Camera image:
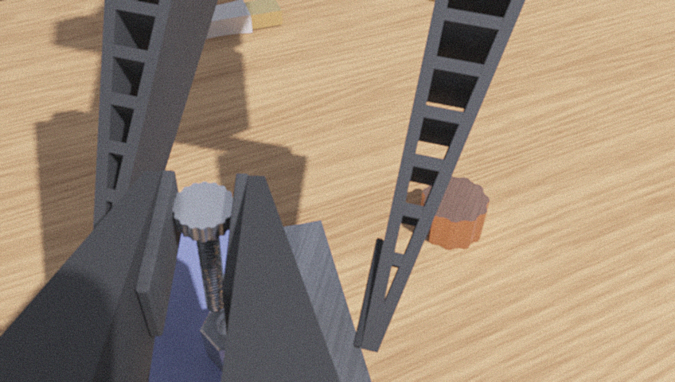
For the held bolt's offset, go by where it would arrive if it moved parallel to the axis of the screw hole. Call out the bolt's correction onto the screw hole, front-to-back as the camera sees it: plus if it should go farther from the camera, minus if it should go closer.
-4.3 mm
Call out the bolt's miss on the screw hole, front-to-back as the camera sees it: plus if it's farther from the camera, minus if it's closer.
+4.3 mm
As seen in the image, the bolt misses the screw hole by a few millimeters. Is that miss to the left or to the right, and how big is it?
To the left, 2.6 mm
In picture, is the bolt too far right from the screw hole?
No
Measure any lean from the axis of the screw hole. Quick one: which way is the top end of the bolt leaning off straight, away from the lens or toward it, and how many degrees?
Toward the lens, 5°
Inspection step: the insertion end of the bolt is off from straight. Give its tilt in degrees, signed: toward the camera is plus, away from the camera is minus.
-5°
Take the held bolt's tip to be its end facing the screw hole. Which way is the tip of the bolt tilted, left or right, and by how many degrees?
Left, 3 degrees
